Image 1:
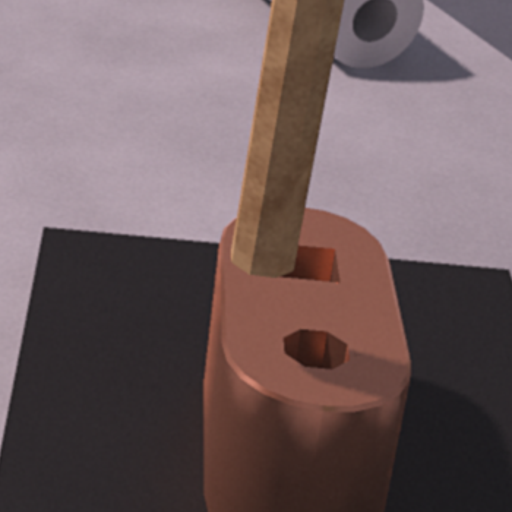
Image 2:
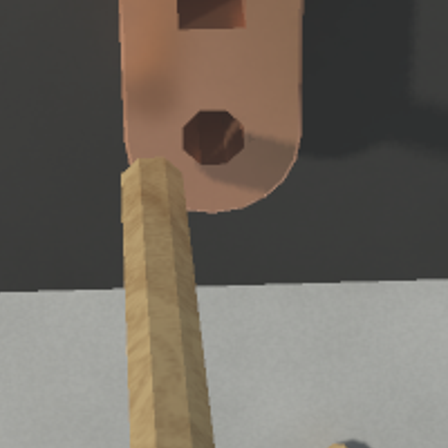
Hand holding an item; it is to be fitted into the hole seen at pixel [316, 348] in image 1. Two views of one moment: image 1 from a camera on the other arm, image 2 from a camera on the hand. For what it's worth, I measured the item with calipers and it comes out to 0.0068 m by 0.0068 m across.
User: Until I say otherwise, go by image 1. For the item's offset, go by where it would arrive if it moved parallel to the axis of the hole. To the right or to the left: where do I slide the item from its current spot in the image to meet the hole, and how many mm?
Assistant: To the right, 7 mm
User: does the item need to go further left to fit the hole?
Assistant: no
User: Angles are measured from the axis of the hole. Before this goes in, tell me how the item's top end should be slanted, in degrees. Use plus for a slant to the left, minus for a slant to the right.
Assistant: +2°
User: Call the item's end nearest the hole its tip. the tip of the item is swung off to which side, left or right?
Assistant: left
